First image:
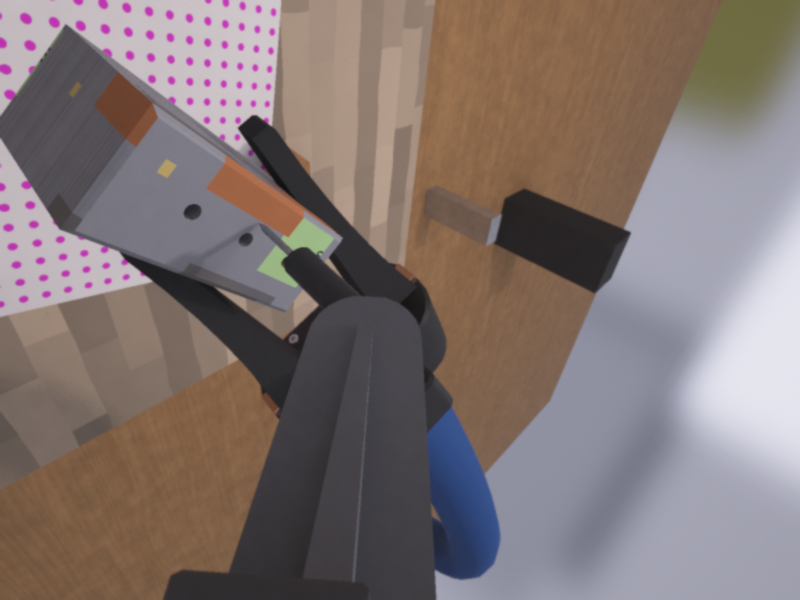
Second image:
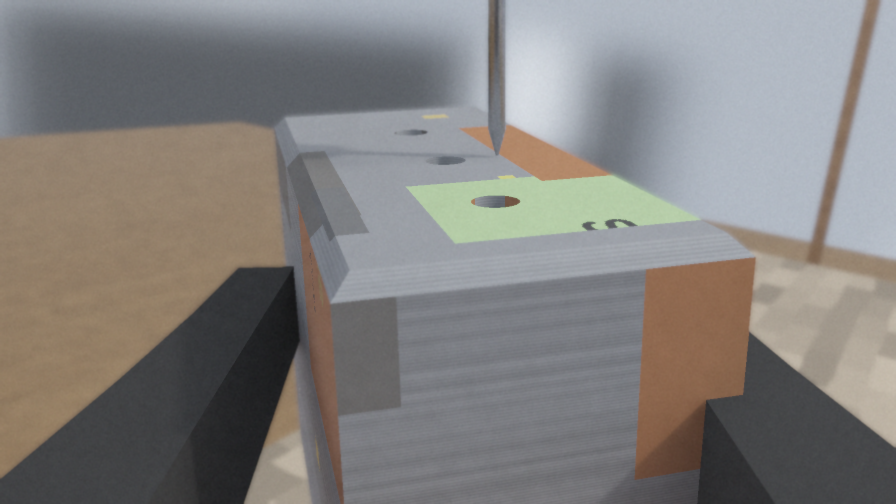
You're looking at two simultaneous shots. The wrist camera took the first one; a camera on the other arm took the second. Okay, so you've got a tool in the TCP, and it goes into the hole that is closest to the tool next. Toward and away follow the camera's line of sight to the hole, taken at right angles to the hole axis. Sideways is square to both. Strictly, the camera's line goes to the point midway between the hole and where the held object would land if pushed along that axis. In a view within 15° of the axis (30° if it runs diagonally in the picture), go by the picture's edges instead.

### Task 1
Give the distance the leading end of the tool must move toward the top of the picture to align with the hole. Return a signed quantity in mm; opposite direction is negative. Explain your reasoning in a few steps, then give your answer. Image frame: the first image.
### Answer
Leading end at [259, 223], hole at [245, 239]
Gap along the axis ≈ 0.2 mm
Pushed straight in, it lands at [258, 222]
Its miss has a component of 21.2 px toward the top of the picture
Scale that way ≈ 3.81 px/mm
Offset = 21.2 / 3.81 = 5.6 mm
=> -5.6
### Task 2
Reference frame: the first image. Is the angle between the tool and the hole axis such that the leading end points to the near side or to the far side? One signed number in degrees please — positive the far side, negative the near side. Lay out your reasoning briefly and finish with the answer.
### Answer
If it were straight, the tool would be seen about 44° from end-on
It's seen about 44° from end-on
Its tail end leans 44 - 44 = 0°
=> 0
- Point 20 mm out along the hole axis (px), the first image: [287, 282]
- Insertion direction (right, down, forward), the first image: [-0.66, -0.58, 0.47]
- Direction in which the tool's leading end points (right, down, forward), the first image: [-0.66, -0.58, 0.47]
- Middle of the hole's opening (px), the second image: [445, 160]
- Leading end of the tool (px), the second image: [497, 155]
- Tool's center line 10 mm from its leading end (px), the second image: [496, 60]
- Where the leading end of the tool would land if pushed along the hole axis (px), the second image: [497, 156]
